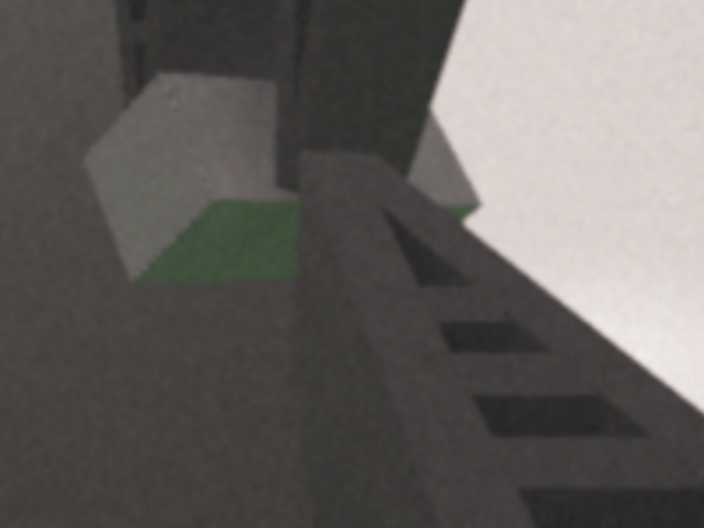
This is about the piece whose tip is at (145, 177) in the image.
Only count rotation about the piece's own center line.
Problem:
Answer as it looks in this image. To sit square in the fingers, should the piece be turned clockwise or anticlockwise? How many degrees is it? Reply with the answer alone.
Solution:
28.9° clockwise
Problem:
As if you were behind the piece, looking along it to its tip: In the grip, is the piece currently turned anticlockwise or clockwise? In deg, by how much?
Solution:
28.9° clockwise
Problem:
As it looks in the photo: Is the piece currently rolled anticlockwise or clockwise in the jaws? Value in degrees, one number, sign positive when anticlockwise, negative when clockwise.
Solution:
28.9
